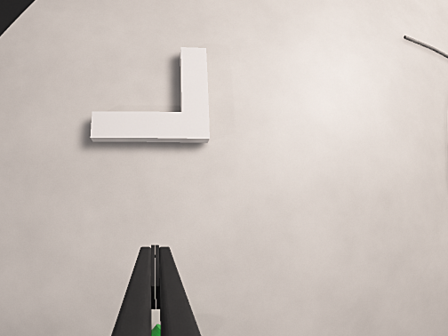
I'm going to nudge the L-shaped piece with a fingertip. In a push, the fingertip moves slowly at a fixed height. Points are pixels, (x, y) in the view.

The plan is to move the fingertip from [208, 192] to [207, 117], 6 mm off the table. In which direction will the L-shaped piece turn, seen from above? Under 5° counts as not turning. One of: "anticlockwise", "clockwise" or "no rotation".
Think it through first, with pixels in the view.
In the view, it goes mostly up.
The center of mass is at [167, 108].
The push's line passes right of the center of mass.
Pushing up, right of the center of mass, turns it counterclockwise.
Answer: anticlockwise
